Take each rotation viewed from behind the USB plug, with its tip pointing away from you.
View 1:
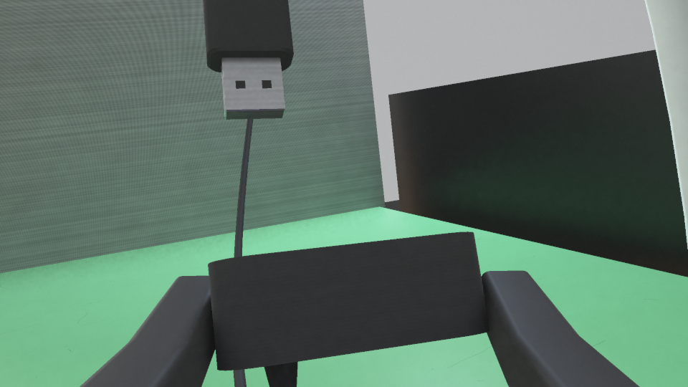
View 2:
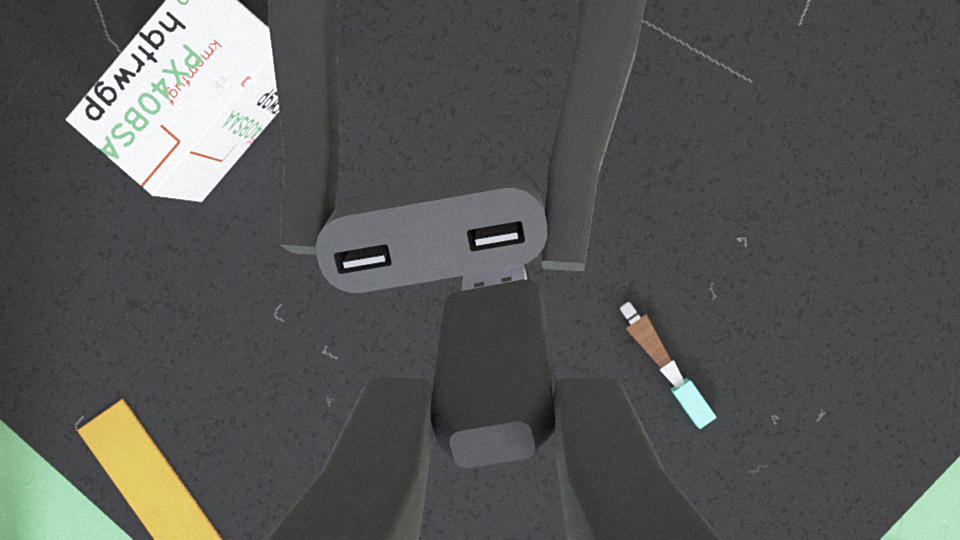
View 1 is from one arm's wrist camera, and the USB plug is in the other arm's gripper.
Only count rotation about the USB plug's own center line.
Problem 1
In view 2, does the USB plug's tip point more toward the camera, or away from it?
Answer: Away
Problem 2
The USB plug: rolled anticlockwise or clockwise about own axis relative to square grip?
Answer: Anticlockwise
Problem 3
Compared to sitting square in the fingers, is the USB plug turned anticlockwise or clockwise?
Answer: Anticlockwise
